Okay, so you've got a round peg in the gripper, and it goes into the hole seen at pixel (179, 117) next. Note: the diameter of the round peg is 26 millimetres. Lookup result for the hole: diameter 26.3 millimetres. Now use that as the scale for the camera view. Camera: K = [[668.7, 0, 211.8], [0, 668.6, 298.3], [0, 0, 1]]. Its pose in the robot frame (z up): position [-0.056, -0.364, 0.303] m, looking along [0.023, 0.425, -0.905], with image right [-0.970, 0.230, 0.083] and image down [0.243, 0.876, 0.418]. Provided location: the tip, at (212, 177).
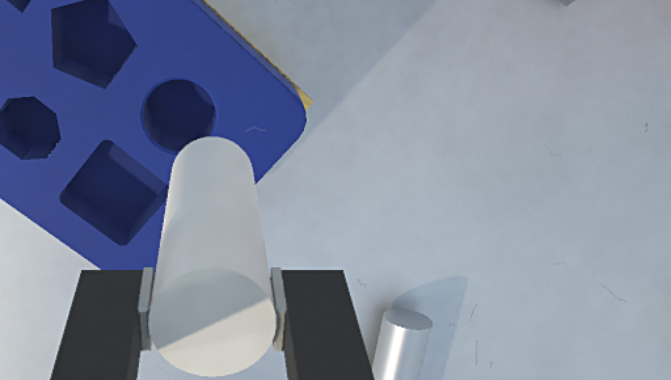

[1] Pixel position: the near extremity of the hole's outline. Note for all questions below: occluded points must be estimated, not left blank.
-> (181, 80)
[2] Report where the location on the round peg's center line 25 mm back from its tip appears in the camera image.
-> (212, 207)
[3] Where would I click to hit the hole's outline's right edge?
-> (215, 120)
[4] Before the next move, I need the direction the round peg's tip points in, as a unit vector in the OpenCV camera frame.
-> [0.00, -0.50, 0.87]
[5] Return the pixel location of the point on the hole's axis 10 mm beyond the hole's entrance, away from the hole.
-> (178, 124)
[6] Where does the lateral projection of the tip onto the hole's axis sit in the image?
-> (174, 151)
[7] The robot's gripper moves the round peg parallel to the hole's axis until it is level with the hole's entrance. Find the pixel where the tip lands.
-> (212, 139)
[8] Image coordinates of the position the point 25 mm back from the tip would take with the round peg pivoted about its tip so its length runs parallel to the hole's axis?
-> (212, 207)
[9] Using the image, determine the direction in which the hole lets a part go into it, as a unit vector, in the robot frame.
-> [-0.10, -0.08, -0.99]
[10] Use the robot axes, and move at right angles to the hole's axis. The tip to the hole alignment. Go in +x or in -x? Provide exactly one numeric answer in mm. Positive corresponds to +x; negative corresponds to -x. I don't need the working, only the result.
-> 10
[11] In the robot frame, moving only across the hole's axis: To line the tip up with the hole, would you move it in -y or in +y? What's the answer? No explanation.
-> -y
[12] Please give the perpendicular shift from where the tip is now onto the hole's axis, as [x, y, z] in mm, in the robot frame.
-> [9.6, -10.8, -0.2]
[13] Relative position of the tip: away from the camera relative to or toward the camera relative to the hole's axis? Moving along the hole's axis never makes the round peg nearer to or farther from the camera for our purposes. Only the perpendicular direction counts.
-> away
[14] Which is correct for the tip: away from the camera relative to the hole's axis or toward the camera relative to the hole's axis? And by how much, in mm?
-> 7 mm away
